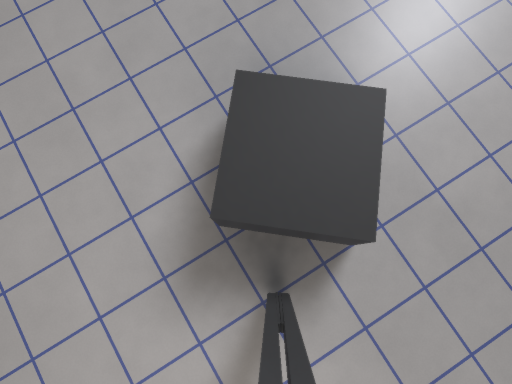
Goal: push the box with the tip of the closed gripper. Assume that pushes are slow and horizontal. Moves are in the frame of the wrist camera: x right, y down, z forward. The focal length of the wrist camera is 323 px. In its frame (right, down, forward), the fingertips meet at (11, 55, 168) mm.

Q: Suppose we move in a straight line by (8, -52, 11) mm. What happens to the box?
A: It slides along with almost no turn.

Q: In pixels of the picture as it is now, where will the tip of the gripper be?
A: (290, 197)
